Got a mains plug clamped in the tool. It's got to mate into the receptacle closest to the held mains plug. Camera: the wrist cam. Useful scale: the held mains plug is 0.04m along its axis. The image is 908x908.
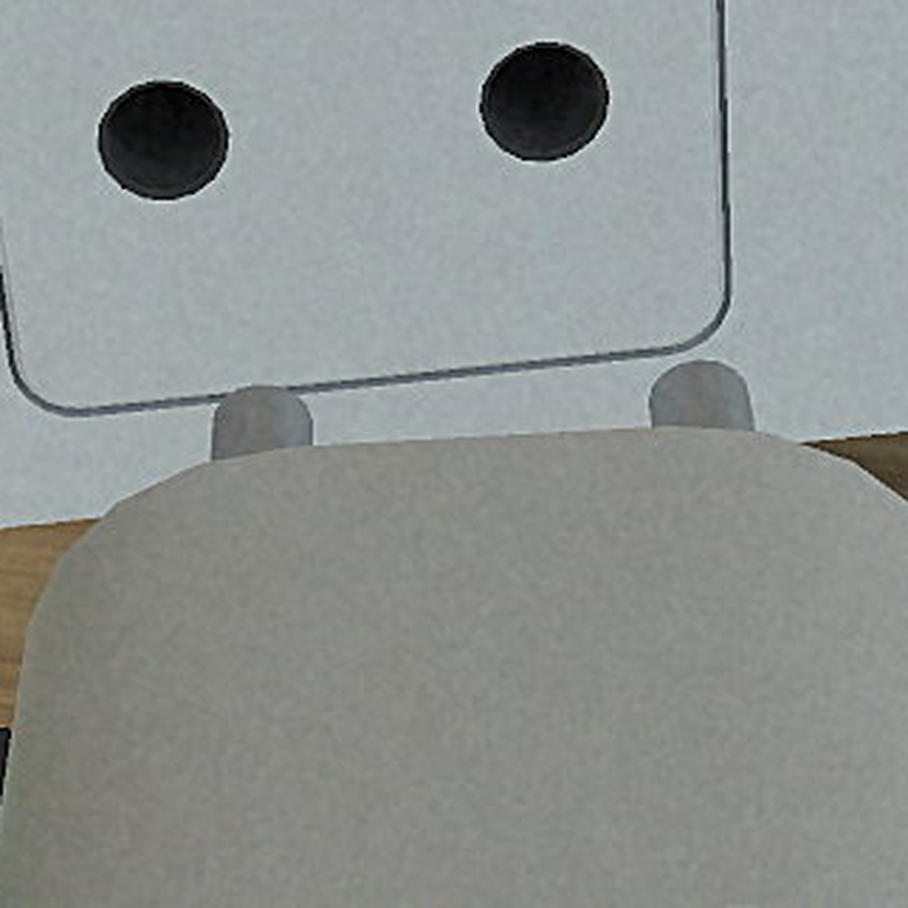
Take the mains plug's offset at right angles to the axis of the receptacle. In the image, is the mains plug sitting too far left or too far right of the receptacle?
Right
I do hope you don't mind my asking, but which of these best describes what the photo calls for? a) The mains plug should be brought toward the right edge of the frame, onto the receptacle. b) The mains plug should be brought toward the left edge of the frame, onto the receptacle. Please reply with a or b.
b
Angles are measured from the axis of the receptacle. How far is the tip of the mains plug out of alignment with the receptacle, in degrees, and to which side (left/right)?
6 degrees, right
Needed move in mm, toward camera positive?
6 mm
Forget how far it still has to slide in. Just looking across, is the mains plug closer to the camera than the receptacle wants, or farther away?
farther away
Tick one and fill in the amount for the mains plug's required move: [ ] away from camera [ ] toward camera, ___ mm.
Toward camera, 6 mm
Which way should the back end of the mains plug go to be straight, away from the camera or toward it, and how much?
Toward the camera, 9 degrees.
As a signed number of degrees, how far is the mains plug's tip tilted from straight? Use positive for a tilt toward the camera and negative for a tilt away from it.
+9°
